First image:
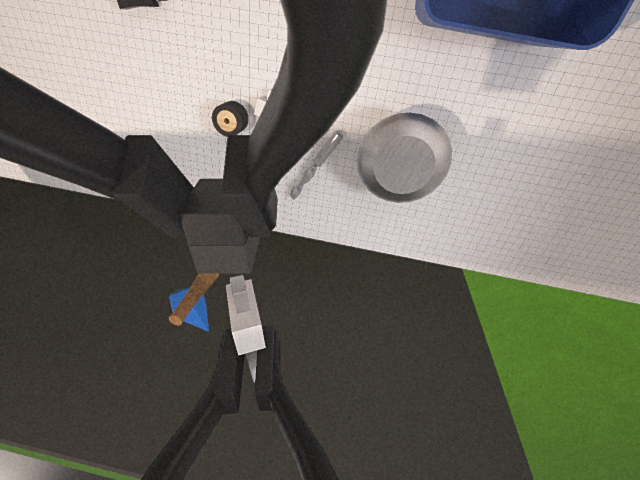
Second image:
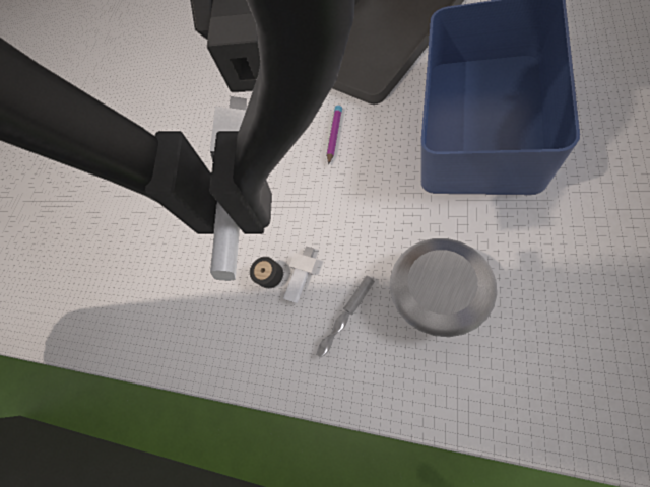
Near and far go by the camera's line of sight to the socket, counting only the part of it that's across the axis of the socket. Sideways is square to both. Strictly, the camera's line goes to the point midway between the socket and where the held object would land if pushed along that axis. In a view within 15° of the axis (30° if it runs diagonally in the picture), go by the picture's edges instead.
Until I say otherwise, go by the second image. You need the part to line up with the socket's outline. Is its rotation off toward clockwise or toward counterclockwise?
It's off toward clockwise.
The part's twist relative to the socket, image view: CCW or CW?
CW
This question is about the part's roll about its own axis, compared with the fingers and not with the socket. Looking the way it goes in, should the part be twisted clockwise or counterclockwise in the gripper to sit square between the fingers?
It should be twisted counterclockwise in the gripper.
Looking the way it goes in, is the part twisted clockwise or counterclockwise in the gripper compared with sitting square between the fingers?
It's twisted clockwise in the gripper.
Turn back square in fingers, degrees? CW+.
-13°
